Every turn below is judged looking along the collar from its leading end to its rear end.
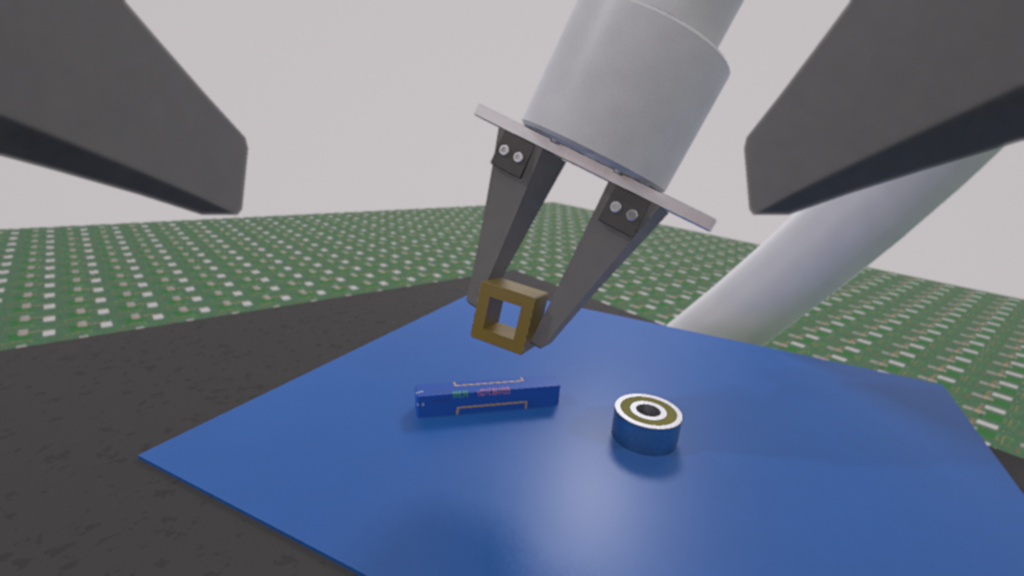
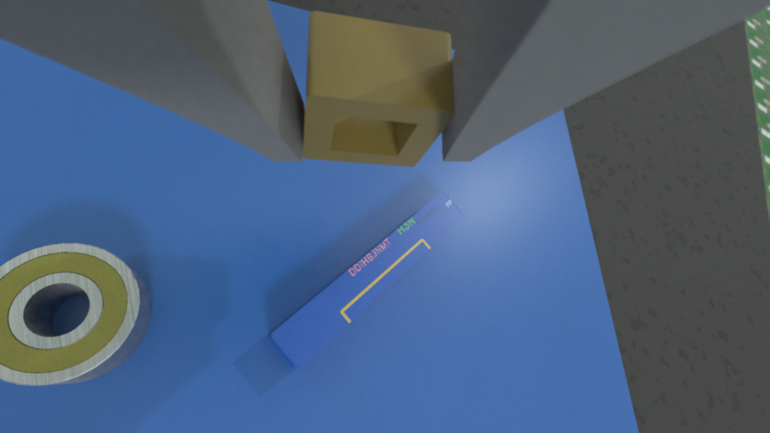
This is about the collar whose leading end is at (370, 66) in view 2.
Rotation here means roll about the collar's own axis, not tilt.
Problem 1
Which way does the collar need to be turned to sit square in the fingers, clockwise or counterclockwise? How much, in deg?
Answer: Clockwise, 13 degrees
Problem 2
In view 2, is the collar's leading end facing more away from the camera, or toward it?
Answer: Away
